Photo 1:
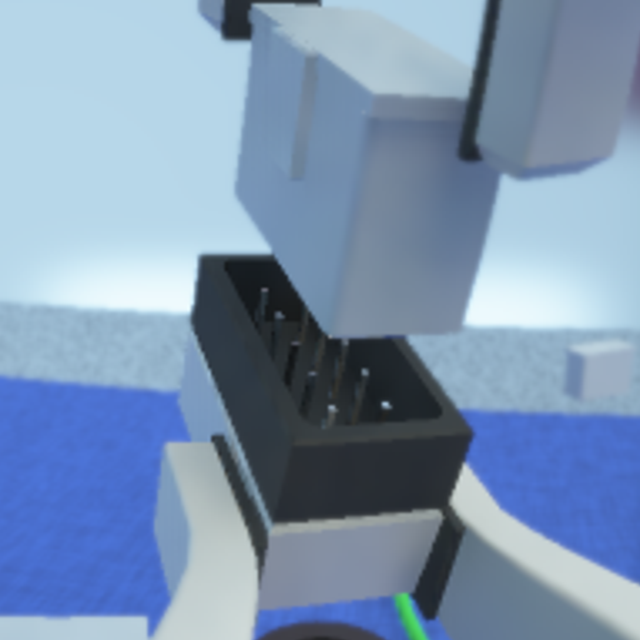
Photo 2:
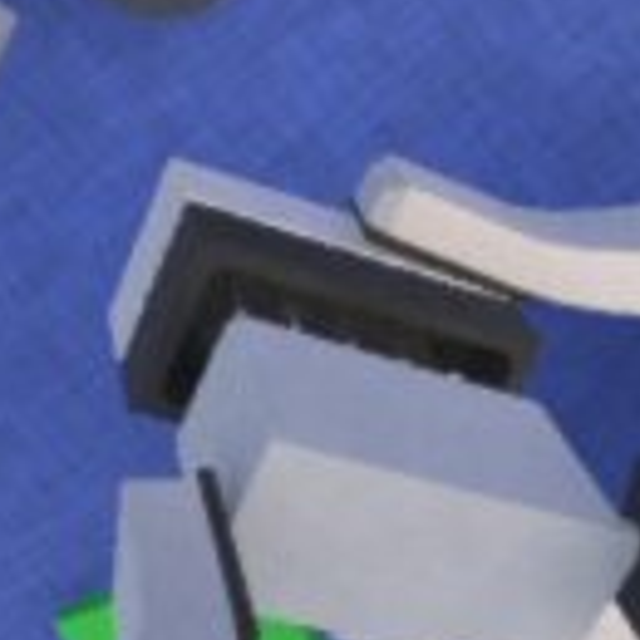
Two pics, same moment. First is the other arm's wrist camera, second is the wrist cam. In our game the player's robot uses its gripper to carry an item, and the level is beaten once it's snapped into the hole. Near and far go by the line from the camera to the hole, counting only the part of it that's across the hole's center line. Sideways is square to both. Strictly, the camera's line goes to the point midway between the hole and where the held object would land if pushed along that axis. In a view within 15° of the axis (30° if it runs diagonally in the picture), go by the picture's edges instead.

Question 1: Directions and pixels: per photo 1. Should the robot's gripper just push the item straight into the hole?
Yes. It's lined up and straight, so guide it straight in.
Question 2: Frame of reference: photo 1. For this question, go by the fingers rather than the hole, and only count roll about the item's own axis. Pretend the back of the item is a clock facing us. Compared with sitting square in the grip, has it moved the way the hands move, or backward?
It has moved the way the hands move, 17°.
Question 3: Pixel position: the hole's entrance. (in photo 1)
(323, 330)
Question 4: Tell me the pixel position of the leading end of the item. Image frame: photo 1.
(336, 255)
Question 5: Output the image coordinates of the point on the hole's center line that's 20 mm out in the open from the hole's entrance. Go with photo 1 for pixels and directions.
(357, 158)
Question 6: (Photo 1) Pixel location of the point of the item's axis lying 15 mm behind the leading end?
(360, 118)
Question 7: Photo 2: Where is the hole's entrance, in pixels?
(342, 379)
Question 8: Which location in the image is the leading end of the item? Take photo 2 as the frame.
(364, 427)
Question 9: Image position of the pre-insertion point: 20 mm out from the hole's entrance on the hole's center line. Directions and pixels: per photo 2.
(396, 488)
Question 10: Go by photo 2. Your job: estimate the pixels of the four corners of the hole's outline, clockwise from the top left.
(213, 262), (519, 356), (454, 481), (155, 400)
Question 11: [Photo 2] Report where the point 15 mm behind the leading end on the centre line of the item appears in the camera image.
(407, 517)
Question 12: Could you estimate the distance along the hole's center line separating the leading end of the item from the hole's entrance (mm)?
9.2
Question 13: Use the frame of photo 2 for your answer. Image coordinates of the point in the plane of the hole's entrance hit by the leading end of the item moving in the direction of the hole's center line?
(341, 381)
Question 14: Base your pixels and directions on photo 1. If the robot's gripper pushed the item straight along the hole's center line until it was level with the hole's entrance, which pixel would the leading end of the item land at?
(321, 330)
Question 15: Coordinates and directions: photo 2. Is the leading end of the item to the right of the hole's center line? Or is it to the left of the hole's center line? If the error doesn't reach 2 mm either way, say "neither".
neither
